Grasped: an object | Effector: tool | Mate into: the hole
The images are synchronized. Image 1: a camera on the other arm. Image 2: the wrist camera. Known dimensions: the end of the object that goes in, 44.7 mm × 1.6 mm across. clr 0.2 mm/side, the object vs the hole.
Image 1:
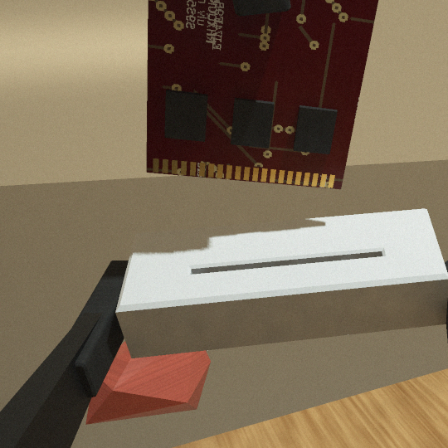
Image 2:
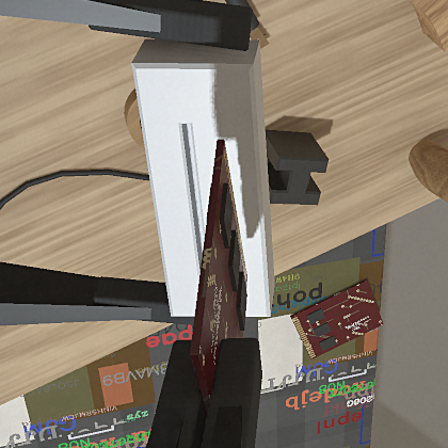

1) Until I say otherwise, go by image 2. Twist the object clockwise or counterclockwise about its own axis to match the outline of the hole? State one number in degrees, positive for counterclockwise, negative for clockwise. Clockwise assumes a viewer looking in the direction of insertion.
-1

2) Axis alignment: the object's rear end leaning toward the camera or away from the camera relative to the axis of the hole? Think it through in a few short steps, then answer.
If it were straight, the object would be seen about 33° from end-on
It's seen about 45° from end-on
Its rear end leans 45 - 33 = 12° away from the camera, so its leading end points toward the camera
So: away

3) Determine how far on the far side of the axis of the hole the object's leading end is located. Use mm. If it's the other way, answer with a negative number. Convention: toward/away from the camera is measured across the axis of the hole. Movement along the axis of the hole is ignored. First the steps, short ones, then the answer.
Image 2: leading end at (233, 213), hole at (195, 205)
Image 1: leading end at (247, 180), hole at (288, 260)
Let g be the gap along the axis, d the offset away from image 2's camera, and s the offset to the right in image 2
s ≈ 9.3 mm
In image 2 it looks -0.9 mm out along the axis: 0.55 g + 0.84 d - 0.03 s = -0.9
In image 1 it looks 20.1 mm out along the axis: 0.77 g - 0.22 d + 0.6 s = 20.1
Solving: g = 15.7 mm, d = -11.0 mm
So: -11.0

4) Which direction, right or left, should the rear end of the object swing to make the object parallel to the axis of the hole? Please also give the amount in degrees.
left, 5 deg

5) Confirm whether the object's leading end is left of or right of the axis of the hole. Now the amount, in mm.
right, 9.3 mm
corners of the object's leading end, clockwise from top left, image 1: (148, 169), (338, 186), (339, 189), (147, 173)
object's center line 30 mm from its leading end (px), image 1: (260, 59)
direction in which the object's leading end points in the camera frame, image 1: [-0.21, 0.81, 0.54]
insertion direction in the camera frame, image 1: [-0.01, 0.79, 0.61]
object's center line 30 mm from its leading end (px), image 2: (223, 312)
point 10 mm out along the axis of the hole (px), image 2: (189, 227)
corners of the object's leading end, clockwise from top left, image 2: (217, 139), (224, 139), (247, 275), (241, 275)
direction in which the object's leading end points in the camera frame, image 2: [-0.04, -0.74, 0.67]
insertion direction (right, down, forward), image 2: [-0.01, -0.58, 0.81]
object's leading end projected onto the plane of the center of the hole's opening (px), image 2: (241, 179)
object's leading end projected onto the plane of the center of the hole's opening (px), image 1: (255, 232)

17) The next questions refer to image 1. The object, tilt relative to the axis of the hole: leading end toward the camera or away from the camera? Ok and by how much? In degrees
toward, 1 deg
